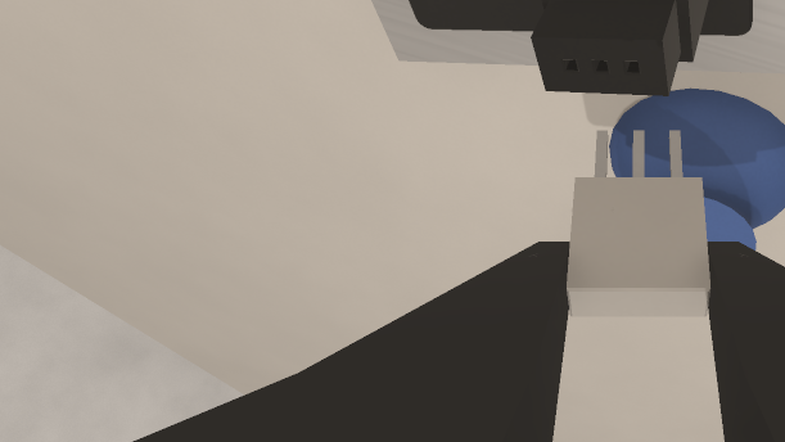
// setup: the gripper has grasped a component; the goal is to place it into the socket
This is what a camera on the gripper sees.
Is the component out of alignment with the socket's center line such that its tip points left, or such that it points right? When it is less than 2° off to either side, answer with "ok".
left

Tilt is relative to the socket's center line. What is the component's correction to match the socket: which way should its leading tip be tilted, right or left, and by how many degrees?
Right, 12 degrees

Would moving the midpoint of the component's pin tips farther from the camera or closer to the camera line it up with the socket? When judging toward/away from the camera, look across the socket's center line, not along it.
farther

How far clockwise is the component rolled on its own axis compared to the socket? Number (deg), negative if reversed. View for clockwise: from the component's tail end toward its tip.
7

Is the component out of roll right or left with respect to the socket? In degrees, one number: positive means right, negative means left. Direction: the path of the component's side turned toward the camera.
7
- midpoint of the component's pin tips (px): (638,134)
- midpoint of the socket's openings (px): (600,67)
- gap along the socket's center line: 14.9 mm
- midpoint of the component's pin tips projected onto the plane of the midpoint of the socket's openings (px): (658,68)
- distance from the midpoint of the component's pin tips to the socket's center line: 9.3 mm
